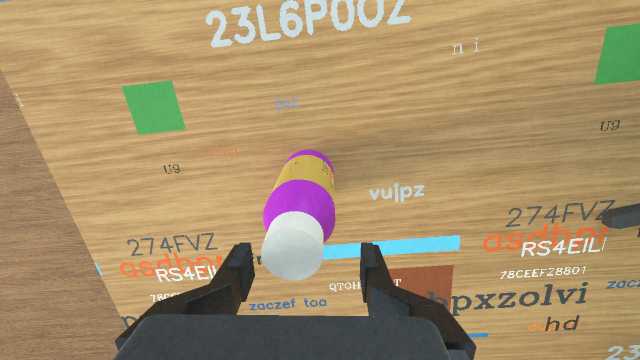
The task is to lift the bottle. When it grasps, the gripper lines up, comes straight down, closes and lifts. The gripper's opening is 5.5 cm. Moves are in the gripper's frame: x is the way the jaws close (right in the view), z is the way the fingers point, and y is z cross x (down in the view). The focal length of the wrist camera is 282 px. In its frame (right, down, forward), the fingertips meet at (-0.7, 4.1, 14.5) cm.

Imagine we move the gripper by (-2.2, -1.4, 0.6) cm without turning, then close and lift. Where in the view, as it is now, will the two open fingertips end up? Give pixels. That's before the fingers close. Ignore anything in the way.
(211, 229) and (317, 229)

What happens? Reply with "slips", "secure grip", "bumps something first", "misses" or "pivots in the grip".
bumps something first

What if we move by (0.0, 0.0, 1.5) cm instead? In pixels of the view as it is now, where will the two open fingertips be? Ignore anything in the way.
(259, 243) and (357, 243)

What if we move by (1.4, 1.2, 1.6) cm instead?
(286, 260) and (380, 260)
